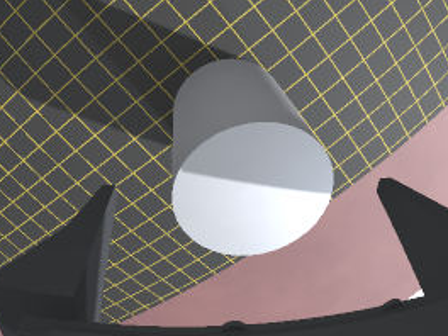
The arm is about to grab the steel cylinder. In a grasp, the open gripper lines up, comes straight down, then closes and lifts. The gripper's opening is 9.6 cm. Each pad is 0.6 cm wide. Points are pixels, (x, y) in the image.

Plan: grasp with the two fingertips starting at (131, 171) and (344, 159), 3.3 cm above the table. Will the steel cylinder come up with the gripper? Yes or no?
Yes
